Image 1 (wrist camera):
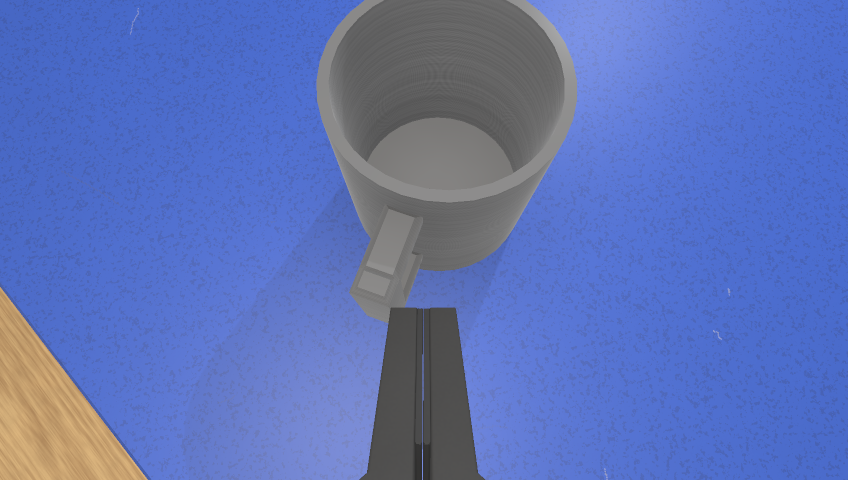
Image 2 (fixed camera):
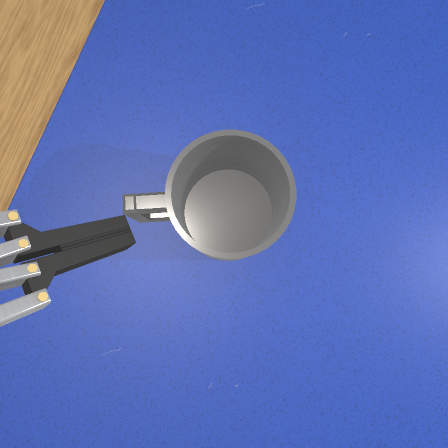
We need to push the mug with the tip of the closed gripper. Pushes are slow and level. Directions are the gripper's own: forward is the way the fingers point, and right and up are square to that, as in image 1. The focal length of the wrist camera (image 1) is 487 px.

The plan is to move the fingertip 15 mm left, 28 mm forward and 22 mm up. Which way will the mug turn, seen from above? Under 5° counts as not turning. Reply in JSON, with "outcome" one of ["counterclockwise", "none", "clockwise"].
{"outcome": "clockwise"}
